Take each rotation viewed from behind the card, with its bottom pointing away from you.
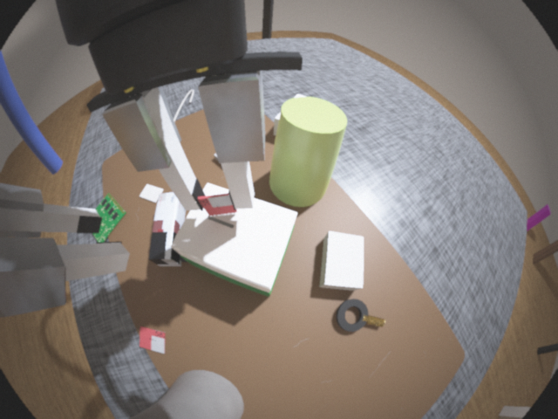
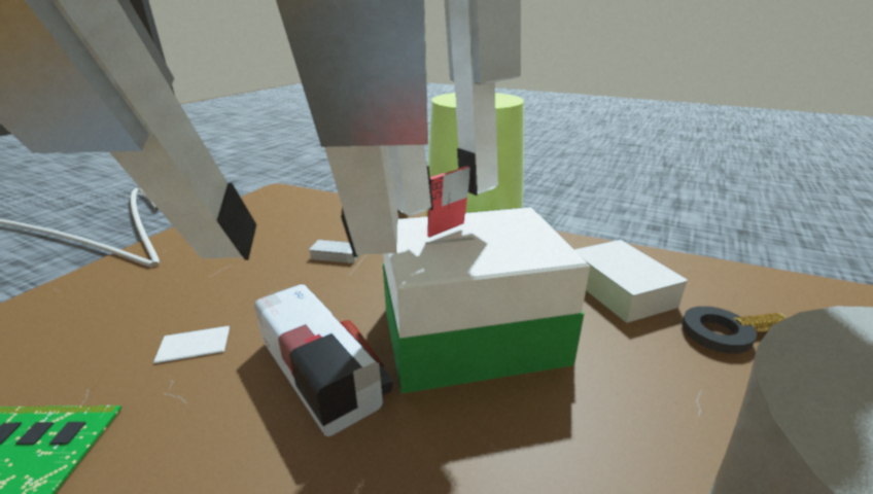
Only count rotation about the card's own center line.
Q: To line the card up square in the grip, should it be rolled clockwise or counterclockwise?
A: Clockwise

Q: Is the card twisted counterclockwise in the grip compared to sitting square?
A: Yes

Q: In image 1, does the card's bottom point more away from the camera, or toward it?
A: Away
